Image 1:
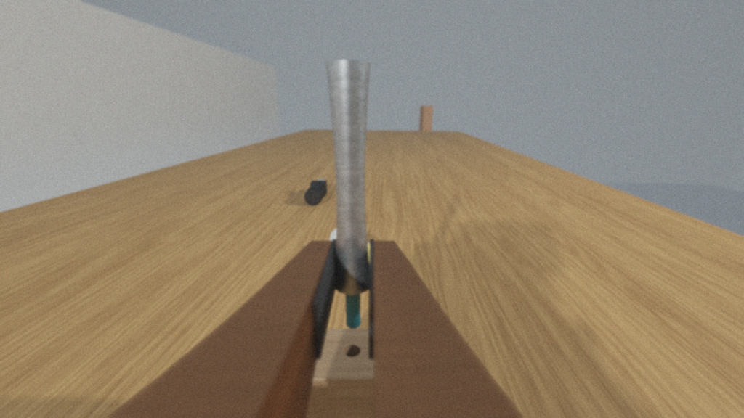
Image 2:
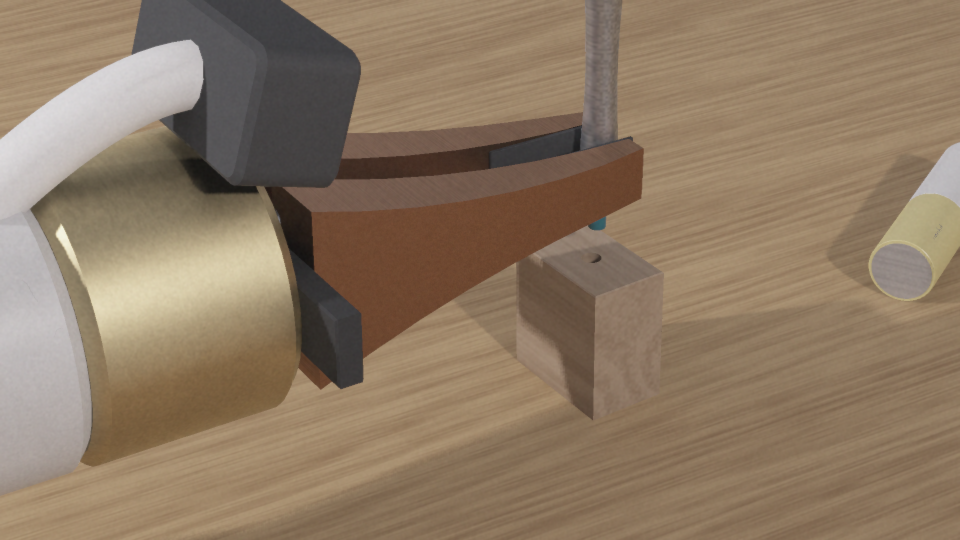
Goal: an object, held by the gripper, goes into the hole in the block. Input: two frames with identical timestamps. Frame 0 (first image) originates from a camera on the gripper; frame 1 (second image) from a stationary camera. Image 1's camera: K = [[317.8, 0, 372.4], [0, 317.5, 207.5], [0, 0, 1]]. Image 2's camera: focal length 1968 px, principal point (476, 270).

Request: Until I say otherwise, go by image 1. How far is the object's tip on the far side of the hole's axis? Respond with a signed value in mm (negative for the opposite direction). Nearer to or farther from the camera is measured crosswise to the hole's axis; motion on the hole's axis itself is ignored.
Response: 1
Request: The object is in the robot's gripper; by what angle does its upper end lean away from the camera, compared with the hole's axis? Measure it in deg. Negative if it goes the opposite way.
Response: 1
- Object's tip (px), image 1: (353, 324)
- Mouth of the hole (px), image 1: (352, 350)
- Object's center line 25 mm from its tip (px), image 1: (351, 245)
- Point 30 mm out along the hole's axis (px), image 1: (350, 260)
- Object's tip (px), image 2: (596, 226)
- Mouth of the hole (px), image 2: (591, 257)
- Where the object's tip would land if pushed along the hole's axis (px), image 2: (596, 257)
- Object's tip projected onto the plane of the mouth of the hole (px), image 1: (353, 347)
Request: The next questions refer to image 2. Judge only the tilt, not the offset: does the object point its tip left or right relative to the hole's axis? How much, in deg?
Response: 1° left
